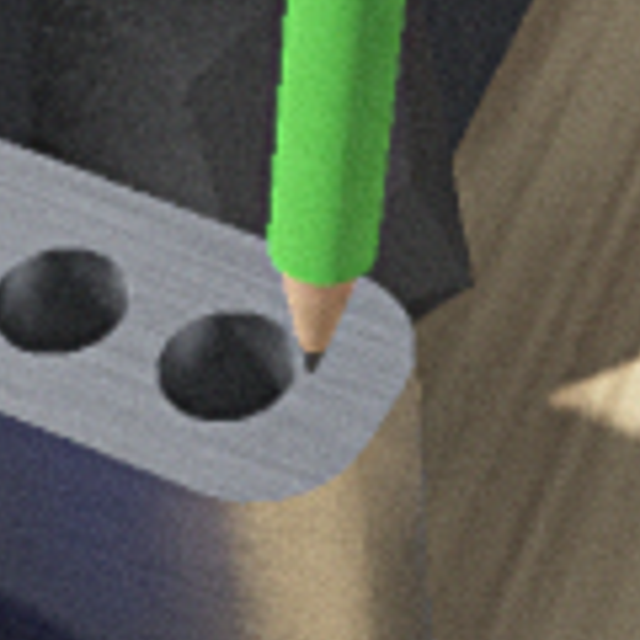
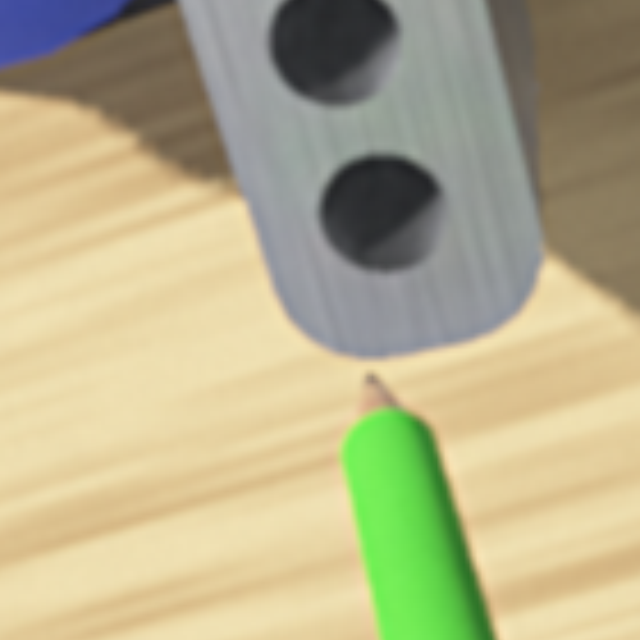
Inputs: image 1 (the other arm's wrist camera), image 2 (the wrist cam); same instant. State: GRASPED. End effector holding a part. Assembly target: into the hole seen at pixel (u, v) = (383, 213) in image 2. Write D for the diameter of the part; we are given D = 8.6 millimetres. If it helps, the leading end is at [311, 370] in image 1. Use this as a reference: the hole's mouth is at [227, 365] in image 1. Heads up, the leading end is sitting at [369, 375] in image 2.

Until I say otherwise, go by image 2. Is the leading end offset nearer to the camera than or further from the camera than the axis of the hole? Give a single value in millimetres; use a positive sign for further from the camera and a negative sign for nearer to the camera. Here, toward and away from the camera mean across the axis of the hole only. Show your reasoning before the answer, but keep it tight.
Image 2: leading end at [369, 375], hole at [383, 213]
Image 1: leading end at [311, 370], hole at [227, 365]
Let g be the gap along the axis, d the offset away from image 2's camera, and s the offset to the right in image 2
s ≈ 0.8 mm
In image 2 it looks 15.0 mm out along the axis: 0.4 g + 0.92 d = 15.0
In image 1 it looks -1.6 mm out along the axis: 0.61 g - 0.68 d + 0.41 s = -1.6
Solving: g = 10.1 mm, d = 11.9 mm
=> 11.9
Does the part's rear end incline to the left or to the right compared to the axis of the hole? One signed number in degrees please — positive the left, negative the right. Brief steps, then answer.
Leading end at [369, 375]
30 mm back along its center line: [416, 552]
If it were straight, that would be at [347, 552]
The difference has a component of 68.4 px to the right
At about 12.61 px/mm, that's 68.4 / 12.61 = 5.4 mm
Its rear end leans asin(5.4 / 30) = 10° that way, so its leading end points to the left
=> -10
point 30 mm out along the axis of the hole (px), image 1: [193, 142]
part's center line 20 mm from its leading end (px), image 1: [328, 194]
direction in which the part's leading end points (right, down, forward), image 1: [-0.18, 0.78, 0.60]
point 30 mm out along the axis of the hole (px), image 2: [363, 359]
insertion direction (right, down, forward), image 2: [0.06, -0.45, 0.89]
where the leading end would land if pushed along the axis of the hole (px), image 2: [376, 326]
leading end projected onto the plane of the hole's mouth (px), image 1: [319, 440]
